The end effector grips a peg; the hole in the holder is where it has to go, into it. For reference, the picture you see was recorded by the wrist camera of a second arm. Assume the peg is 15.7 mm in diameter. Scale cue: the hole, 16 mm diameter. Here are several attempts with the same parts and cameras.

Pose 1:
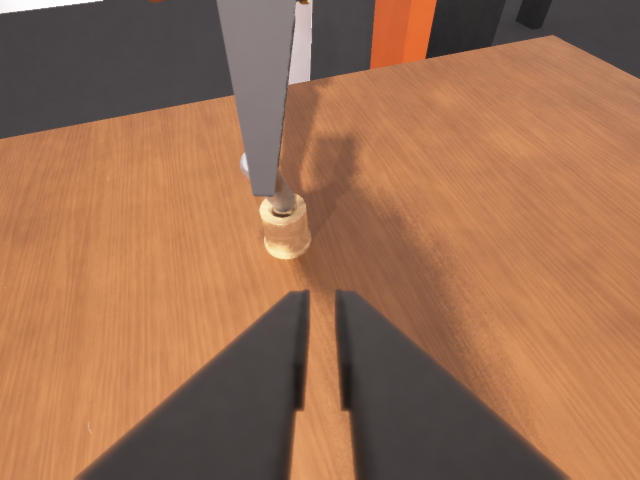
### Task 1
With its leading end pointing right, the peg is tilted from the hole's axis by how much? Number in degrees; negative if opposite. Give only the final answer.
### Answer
9
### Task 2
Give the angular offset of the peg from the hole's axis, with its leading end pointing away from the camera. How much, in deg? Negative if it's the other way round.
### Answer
29
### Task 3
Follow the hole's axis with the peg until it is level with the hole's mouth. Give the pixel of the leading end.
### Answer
[285, 206]
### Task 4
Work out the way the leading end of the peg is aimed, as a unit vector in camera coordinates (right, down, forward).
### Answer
[0.09, 0.17, 0.98]

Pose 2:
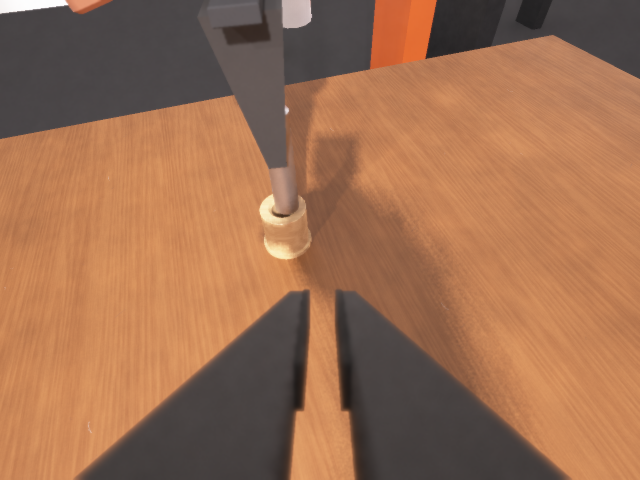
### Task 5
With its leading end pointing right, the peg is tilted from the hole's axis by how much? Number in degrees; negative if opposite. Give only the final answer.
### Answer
0
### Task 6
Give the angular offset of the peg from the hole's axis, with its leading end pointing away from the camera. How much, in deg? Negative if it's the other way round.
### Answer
-2
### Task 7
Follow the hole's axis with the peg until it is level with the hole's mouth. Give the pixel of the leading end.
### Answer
[287, 211]
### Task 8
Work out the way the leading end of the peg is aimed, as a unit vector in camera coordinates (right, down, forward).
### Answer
[0.03, 0.67, 0.74]

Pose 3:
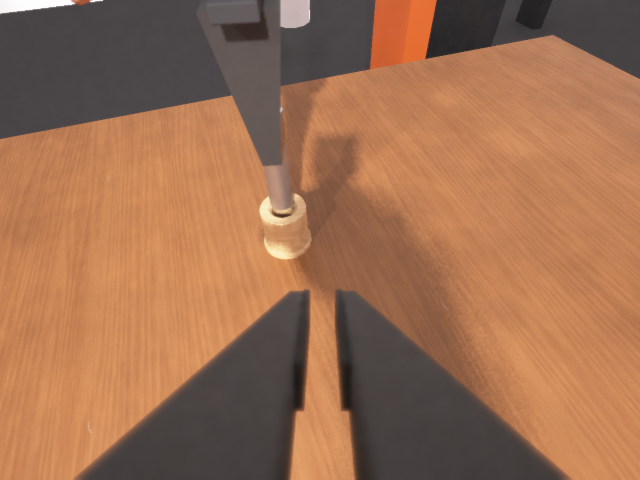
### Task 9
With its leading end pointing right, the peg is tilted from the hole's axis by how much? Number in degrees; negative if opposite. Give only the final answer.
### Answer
0
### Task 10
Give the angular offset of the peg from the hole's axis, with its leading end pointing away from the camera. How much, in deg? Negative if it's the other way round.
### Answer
0
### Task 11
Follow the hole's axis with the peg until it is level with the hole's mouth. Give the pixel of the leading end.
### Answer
[282, 207]
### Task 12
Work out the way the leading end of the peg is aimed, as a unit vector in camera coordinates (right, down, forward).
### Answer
[0.02, 0.64, 0.77]

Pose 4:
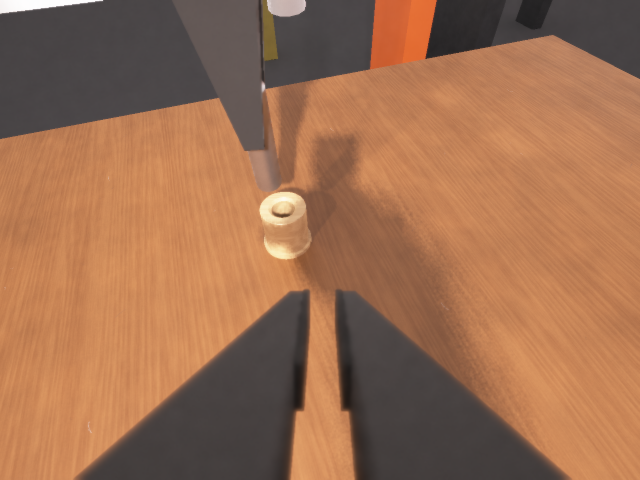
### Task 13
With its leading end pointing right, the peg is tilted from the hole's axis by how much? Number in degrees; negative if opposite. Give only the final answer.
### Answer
1
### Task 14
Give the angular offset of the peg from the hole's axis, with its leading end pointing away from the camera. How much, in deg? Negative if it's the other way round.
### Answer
9
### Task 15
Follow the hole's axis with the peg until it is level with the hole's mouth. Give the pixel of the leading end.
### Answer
[273, 207]
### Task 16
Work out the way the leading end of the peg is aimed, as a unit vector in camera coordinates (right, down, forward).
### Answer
[0.02, 0.51, 0.86]

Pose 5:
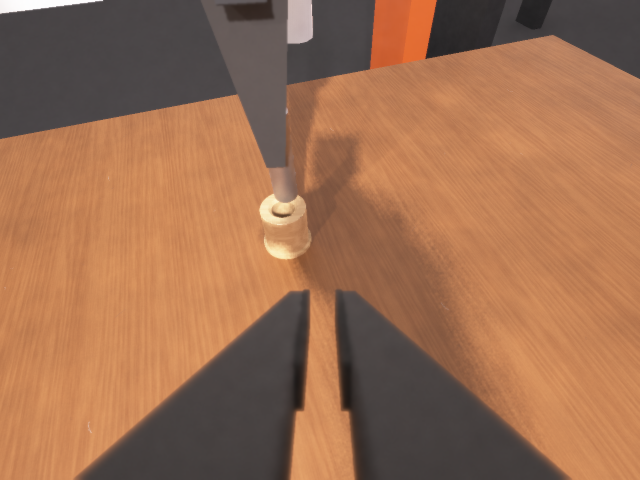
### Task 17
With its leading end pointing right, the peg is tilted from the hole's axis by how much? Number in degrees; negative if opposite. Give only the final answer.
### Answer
1
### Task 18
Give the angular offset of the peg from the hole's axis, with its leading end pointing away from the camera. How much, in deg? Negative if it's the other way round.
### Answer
9
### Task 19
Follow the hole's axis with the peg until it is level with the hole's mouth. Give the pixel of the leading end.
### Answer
[287, 202]
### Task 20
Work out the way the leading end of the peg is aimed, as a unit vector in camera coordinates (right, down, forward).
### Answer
[0.02, 0.51, 0.86]

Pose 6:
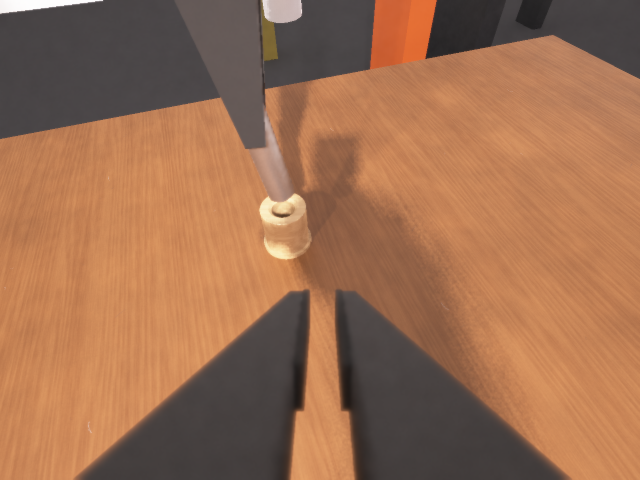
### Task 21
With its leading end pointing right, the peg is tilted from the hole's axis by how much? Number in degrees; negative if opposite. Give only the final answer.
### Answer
10
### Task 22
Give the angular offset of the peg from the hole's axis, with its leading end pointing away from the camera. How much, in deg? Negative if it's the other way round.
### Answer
-4
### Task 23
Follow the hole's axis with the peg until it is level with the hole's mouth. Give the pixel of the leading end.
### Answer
[287, 223]
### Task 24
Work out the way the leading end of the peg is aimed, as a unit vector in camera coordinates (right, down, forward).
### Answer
[0.21, 0.65, 0.73]

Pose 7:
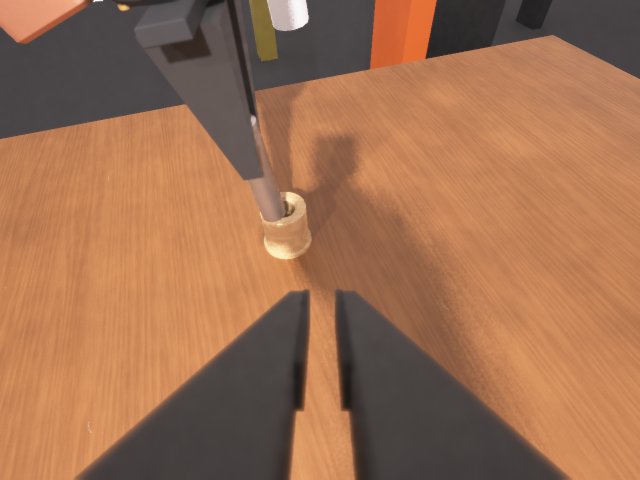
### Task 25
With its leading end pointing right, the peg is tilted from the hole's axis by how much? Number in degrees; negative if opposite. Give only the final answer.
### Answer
7
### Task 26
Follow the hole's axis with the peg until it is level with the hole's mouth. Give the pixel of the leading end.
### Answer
[275, 217]
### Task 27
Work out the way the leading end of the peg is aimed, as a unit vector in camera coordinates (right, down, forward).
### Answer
[0.14, 0.63, 0.77]

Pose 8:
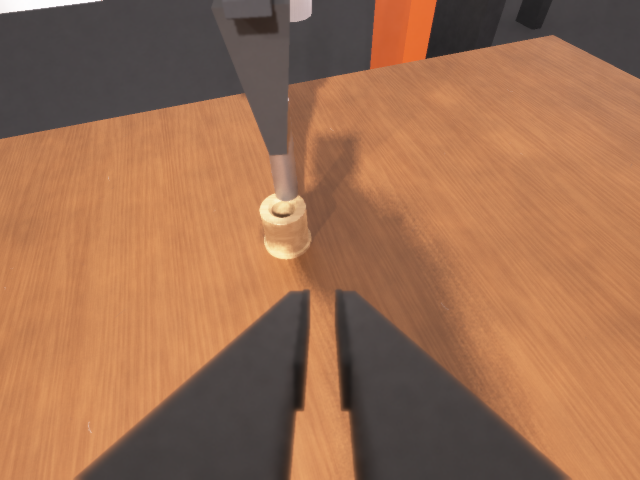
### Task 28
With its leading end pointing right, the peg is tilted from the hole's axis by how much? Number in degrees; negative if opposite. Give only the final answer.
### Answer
0
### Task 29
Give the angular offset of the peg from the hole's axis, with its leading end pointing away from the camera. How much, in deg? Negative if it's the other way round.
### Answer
-3
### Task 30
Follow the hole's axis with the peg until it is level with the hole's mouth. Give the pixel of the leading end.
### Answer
[287, 197]
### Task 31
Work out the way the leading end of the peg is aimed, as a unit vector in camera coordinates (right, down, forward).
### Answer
[0.03, 0.67, 0.74]
